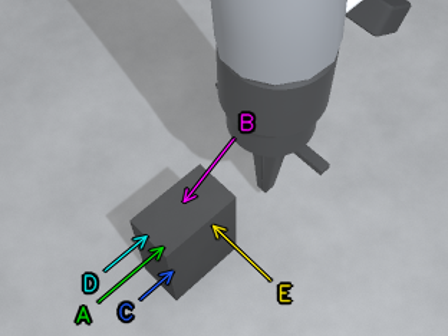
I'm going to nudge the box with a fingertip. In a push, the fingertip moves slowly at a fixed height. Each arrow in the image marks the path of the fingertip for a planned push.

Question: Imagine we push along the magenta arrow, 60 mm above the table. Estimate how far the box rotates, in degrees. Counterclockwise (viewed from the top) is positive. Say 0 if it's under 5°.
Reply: 9

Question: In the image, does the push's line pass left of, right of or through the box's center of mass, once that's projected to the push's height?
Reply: Left of it

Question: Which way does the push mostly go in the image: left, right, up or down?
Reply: down
